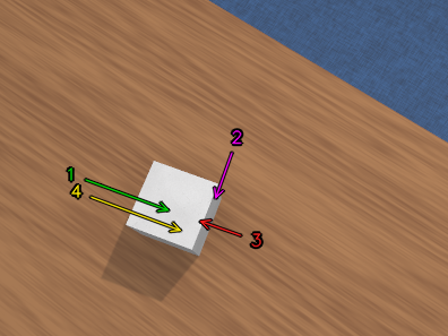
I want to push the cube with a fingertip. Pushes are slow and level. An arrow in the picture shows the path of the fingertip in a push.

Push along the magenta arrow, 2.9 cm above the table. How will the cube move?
It slides, and turns clockwise by about 25° (seen from above).
